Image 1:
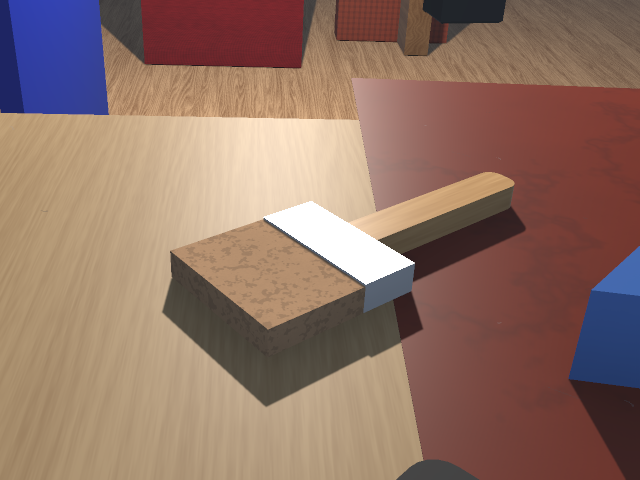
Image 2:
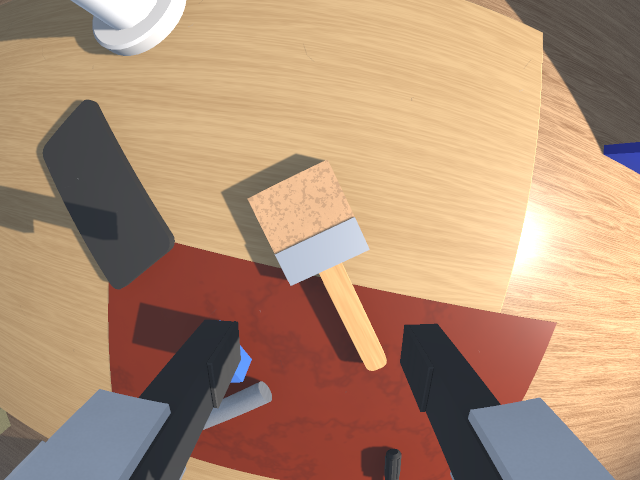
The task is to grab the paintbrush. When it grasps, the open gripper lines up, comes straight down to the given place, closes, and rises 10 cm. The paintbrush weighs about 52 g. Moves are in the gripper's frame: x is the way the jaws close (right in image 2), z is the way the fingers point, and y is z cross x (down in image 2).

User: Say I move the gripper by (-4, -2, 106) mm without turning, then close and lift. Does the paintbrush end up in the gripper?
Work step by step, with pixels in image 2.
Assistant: Open fingertips: (268, 275) and (366, 277)
Their height above the table: 8 mm
Way in: clear.
The fingers overlap it by 5 mm from their tips.
Width at the pads: 54 mm
Once gripped, the pads press on it about 15° from head-on.
Weight: about 52 g
Center of mass: (324, 256), 15 mm horizontally from the middle of where it's gripped
The pads can hold that.
Answer: Yes

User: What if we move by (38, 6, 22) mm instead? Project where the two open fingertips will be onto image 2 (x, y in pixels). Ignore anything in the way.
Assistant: (323, 335) and (457, 332)

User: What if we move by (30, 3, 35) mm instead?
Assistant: (310, 320) and (438, 319)

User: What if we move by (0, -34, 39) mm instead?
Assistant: (254, 250) and (390, 252)

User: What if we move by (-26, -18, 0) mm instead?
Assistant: (183, 300) and (347, 307)

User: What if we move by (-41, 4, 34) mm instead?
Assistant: (186, 315) and (312, 322)

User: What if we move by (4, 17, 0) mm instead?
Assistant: (250, 373) and (405, 375)

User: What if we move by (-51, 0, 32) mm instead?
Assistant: (168, 309) and (293, 316)

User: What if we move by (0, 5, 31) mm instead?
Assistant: (254, 324) and (389, 327)
